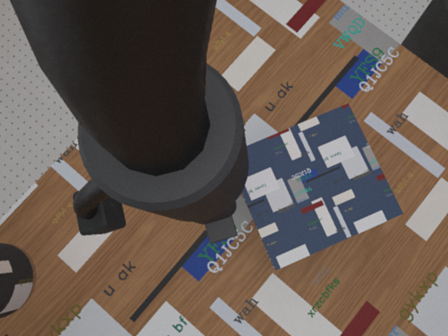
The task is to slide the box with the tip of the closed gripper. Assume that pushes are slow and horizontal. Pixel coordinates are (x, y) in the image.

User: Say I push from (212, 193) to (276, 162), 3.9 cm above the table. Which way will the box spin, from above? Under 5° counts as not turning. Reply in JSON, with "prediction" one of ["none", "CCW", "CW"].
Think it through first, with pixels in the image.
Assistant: In the image, it goes mostly right.
The center of mass is at (309, 188).
The push's line passes above the center of mass.
Pushing right, above the center of mass, turns it clockwise.
Answer: {"prediction": "CW"}
